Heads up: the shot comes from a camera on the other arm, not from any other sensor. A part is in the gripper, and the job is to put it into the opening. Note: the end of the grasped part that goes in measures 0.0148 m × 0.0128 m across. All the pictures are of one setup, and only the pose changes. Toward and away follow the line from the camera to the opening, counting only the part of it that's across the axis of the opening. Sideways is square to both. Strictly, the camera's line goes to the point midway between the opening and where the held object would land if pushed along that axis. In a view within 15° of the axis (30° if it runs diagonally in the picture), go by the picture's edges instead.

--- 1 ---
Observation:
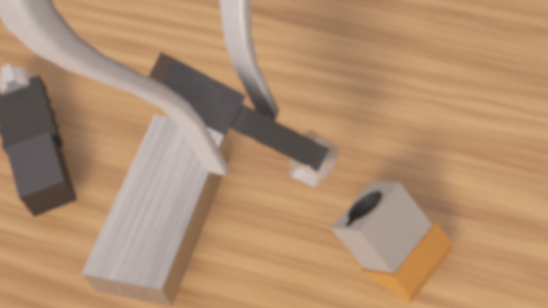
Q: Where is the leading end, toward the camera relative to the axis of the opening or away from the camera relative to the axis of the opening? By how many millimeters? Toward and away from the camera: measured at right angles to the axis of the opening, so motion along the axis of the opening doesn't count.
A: away, 5.4 mm
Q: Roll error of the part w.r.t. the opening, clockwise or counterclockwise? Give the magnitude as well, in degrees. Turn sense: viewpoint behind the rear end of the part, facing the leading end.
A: clockwise, 14.2°
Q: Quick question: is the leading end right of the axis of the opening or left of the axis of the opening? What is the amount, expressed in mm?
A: left, 0.7 mm
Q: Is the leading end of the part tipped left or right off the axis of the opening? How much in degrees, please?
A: right, 21.1°
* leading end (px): (326, 161)
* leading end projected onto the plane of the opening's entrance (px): (358, 201)
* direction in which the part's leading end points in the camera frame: [0.75, 0.39, 0.54]

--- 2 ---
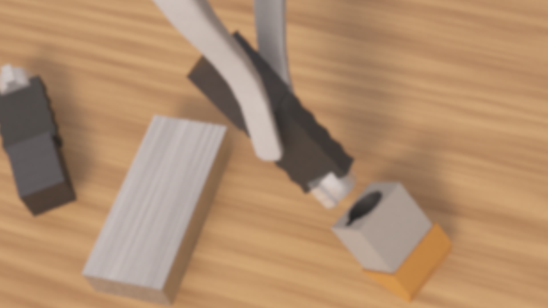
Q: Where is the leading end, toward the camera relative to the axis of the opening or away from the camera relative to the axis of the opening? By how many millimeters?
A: away, 5.7 mm
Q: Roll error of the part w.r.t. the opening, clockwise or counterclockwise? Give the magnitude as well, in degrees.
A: counterclockwise, 25.1°
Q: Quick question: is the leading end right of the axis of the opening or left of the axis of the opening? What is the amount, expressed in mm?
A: left, 2.4 mm
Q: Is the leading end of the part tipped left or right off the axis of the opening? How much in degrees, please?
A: right, 4.1°
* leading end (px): (341, 189)
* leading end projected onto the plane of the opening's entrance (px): (354, 205)
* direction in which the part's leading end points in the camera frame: [0.61, 0.67, 0.41]

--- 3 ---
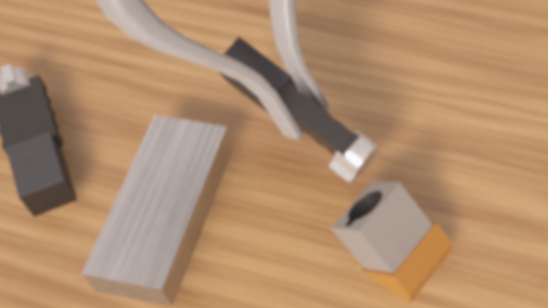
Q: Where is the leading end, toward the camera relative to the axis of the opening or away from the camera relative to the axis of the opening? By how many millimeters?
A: away, 12.7 mm
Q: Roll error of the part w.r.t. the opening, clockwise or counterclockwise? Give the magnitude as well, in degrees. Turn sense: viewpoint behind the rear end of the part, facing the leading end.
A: clockwise, 17.0°
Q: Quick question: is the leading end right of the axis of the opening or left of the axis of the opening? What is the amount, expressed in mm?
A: right, 8.9 mm
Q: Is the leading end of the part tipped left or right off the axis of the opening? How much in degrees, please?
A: right, 13.5°
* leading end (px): (367, 162)
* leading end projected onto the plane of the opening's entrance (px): (377, 175)
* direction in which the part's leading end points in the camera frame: [0.78, 0.60, -0.16]

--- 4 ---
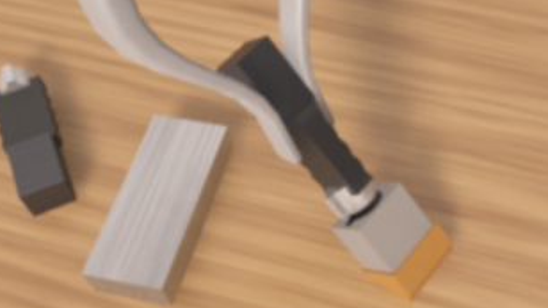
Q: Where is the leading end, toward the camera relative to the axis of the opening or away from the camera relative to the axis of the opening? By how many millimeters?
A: 0.0 mm
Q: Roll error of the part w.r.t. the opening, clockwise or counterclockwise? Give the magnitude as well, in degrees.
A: 0.0°
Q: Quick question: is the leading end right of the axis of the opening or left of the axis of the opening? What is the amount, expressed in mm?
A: 0.0 mm
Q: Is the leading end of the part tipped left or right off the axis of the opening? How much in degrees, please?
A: 0.0°
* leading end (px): (360, 200)
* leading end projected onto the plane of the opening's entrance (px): (364, 205)
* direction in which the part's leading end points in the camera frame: [0.57, 0.73, 0.38]

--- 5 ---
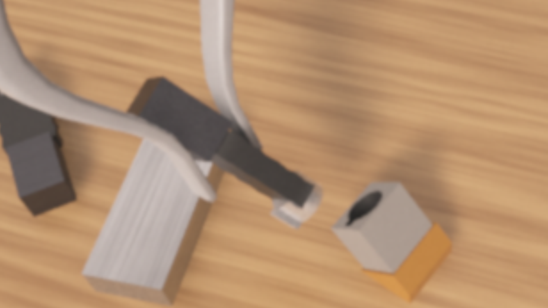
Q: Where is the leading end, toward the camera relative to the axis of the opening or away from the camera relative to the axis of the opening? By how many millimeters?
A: toward, 3.9 mm
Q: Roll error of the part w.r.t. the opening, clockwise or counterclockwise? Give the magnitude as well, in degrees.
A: clockwise, 4.5°
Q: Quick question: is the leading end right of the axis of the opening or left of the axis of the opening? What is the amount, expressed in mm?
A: left, 12.3 mm
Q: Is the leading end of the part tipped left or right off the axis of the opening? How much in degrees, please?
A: right, 15.4°
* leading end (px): (309, 203)
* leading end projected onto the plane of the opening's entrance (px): (336, 235)
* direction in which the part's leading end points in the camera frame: [0.72, 0.50, 0.48]
